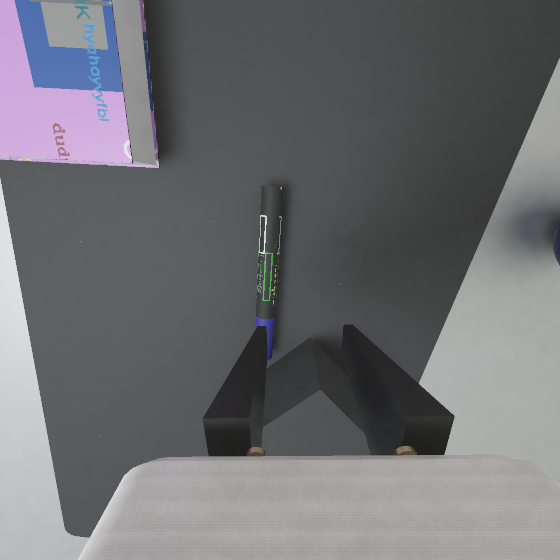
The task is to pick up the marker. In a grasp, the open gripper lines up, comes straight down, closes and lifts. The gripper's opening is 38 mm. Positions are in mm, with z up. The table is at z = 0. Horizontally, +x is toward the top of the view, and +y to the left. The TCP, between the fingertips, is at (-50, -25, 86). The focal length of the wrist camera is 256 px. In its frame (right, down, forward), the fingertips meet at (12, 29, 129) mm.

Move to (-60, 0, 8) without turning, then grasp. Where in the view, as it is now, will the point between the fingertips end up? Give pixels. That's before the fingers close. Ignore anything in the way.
(265, 296)

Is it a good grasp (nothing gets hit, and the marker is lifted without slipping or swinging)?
Yes.

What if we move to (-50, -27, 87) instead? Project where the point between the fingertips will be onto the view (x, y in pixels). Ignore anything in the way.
(309, 340)

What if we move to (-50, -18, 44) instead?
(288, 303)

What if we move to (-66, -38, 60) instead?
(321, 337)

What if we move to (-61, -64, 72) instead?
(370, 342)

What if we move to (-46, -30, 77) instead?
(313, 322)

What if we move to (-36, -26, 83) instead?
(305, 311)

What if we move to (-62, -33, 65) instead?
(315, 337)
